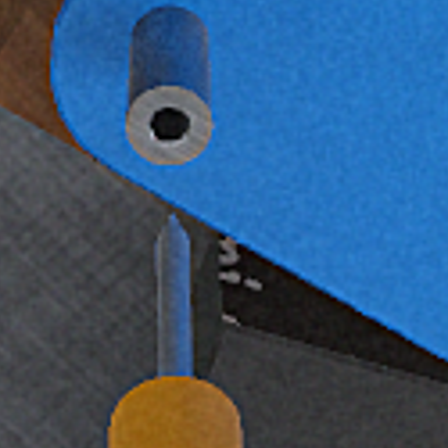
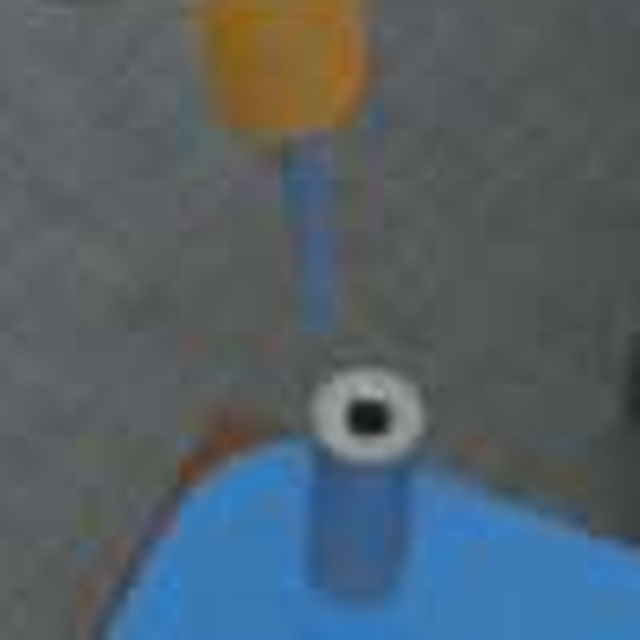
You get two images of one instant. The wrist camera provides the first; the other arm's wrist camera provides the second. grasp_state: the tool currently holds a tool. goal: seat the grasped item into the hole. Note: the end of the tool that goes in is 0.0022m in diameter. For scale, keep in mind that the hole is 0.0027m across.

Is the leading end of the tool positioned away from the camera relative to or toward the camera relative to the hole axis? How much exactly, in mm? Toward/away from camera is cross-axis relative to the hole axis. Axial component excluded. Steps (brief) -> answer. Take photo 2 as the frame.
Photo 2: leading end at (324, 336), hole at (368, 415)
Photo 1: leading end at (172, 216), hole at (169, 126)
Let g be the gap along the axis, d the offset away from photo 2's camera, and s the offset to the right in photo 2
s ≈ -2.8 mm
In photo 2 it looks 4.1 mm out along the axis: 0.55 g + 0.84 d + 0.01 s = 4.1
In photo 1 it looks 0.3 mm across the axis (right is positive): -0.98 d + 0.2 s = 0.3
Solving: g = 8.8 mm, d = -0.9 mm
So: Toward, 0.9 mm
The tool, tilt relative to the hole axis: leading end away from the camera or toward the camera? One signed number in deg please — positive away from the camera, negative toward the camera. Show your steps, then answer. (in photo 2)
Leading end at (324, 336)
20 mm back along its center line: (293, 123)
If it were straight, that would be at (339, 114)
The difference has a component of 11.1 px toward the camera
At about 15.52 px/mm, that's 11.1 / 15.52 = 0.7 mm
Its rear end leans asin(0.7 / 20) = 2° that way, so its leading end points away from the camera
So: 2
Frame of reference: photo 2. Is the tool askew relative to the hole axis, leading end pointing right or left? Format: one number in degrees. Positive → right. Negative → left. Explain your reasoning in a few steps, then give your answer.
Leading end at (324, 336)
20 mm back along its center line: (293, 123)
If it were straight, that would be at (339, 114)
The difference has a component of 45.4 px left
At about 19.71 px/mm, that's 45.4 / 19.71 = 2.3 mm
Its rear end leans asin(2.3 / 20) = 7° that way, so its leading end points right
So: 7
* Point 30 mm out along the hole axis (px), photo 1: (166, 319)
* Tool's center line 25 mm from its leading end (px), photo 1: (175, 436)
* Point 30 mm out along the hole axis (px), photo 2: (396, 92)
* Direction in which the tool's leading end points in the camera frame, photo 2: [0.07, 0.58, 0.81]
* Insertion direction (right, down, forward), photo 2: [-0.05, 0.61, 0.79]
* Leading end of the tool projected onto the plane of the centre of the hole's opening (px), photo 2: (319, 424)
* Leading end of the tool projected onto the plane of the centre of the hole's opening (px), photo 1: (173, 162)
